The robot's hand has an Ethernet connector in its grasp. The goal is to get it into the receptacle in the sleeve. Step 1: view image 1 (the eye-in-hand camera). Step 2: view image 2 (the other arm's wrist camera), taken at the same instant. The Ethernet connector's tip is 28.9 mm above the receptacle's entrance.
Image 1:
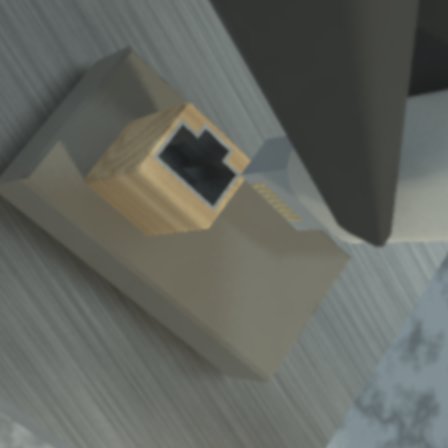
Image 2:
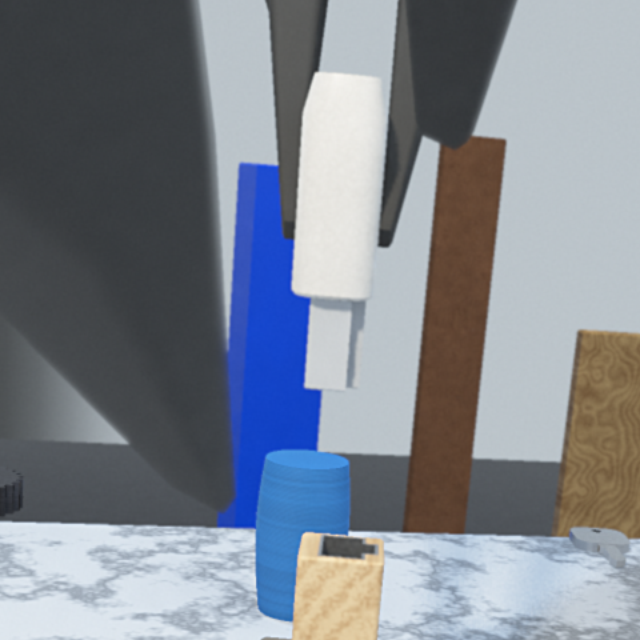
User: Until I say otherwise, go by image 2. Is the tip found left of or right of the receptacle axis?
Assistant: left
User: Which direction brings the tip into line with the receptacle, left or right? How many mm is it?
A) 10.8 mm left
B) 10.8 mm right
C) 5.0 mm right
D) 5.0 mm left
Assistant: C
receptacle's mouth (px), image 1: (197, 165)
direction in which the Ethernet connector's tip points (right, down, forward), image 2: [-0.08, 0.96, 0.27]
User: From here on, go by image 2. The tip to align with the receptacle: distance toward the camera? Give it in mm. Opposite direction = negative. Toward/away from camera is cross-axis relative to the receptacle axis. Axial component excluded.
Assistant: -2.6
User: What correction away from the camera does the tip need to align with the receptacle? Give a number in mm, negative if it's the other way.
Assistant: 2.6
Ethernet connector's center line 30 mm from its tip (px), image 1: (412, 171)
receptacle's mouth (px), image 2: (342, 547)
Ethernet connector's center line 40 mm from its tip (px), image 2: (344, 135)
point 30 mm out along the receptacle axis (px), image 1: (290, 145)
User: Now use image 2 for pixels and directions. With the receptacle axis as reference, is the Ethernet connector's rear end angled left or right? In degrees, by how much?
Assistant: left, 0.2°
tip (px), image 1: (281, 185)
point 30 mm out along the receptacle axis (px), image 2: (356, 377)
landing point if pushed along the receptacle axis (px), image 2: (313, 549)
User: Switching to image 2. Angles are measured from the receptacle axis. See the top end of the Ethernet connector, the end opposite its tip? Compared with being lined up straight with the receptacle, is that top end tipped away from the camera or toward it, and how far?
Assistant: Toward the camera, 2.0 degrees.
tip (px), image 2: (326, 383)
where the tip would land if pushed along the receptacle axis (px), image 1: (192, 199)
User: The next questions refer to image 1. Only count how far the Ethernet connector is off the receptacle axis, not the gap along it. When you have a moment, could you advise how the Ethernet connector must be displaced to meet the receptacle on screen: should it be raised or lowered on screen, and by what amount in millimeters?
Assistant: Raised, 5.2 mm
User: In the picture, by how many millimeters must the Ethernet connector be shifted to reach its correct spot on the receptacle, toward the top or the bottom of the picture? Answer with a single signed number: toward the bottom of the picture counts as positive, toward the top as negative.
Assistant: -5.2 mm
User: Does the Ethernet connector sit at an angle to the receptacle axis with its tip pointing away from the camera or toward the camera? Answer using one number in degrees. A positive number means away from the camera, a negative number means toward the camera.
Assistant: -1.1
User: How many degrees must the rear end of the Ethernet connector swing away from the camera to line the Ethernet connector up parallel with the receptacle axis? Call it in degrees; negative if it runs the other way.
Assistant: -1.1
